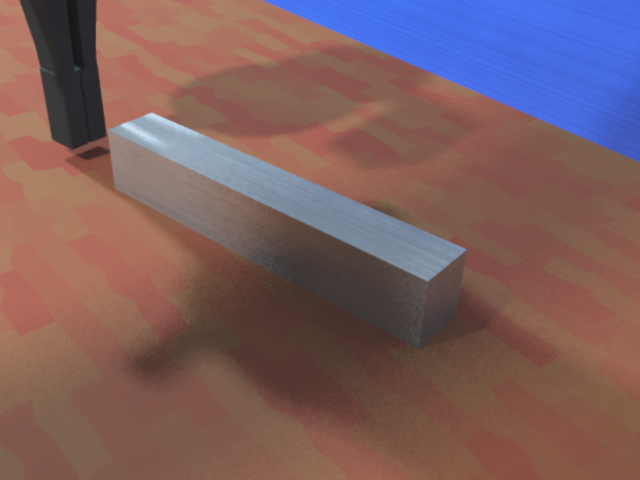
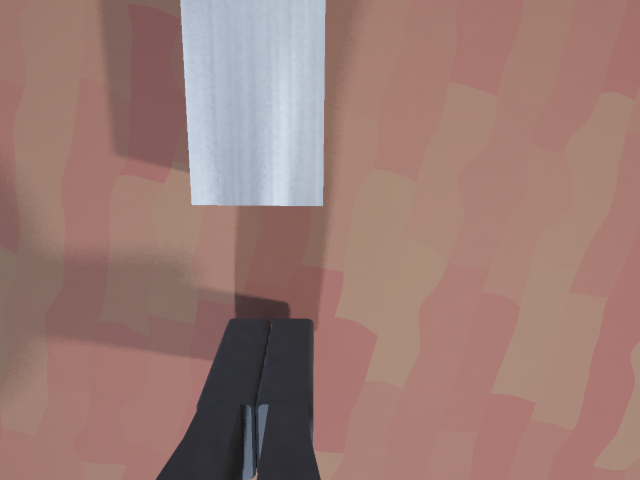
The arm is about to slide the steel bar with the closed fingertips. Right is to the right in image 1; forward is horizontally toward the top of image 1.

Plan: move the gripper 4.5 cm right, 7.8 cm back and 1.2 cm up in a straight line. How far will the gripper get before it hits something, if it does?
About 3.4 cm
